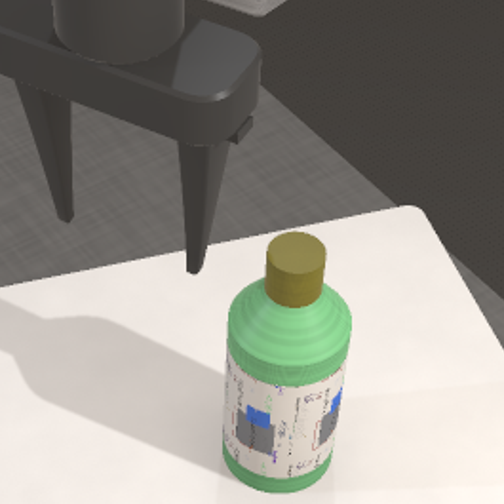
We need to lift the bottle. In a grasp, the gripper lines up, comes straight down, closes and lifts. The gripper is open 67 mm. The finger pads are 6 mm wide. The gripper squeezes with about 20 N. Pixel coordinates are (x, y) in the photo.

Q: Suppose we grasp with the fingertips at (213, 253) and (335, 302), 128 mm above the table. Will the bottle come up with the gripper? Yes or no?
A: Yes
